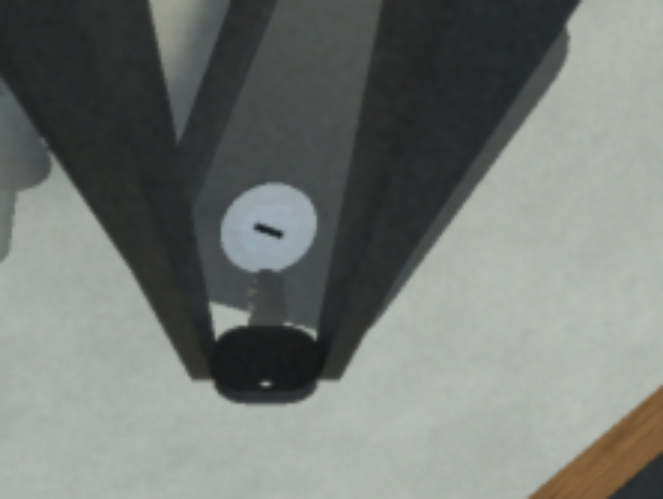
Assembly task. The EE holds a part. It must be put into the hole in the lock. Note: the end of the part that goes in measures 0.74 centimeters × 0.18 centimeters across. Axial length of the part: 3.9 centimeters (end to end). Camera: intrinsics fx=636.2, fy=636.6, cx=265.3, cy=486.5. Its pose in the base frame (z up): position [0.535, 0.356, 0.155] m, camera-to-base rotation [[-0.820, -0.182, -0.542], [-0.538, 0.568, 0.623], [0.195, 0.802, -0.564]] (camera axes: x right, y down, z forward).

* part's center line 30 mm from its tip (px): [265, 365]

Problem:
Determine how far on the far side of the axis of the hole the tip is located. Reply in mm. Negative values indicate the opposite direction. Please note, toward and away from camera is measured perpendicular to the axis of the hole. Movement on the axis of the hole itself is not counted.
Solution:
-5

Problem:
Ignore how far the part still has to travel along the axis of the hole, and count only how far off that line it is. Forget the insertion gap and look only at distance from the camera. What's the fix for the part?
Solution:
Move it away from the camera.

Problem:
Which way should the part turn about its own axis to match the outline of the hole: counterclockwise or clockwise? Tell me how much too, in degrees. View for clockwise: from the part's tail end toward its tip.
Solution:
clockwise, 26°
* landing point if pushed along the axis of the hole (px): [247, 216]
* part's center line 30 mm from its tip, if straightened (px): [297, 374]
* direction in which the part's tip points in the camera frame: [0.00, -0.76, 0.65]

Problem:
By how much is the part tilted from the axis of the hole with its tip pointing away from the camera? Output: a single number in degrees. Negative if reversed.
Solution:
8
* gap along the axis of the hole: 21 mm
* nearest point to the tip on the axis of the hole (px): [288, 287]

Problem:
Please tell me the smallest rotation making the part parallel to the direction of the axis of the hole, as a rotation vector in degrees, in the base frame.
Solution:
[2, -12, 0]
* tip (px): [265, 273]

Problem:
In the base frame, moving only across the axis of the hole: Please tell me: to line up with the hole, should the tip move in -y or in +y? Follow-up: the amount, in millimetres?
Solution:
+y, 1 mm

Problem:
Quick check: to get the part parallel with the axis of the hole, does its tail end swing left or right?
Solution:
right
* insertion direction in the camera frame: [-0.20, -0.80, 0.56]
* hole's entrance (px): [269, 230]
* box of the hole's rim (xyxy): [252, 222, 285, 239]
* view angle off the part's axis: 31°

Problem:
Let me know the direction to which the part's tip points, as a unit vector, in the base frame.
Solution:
[-0.21, -0.03, -0.98]
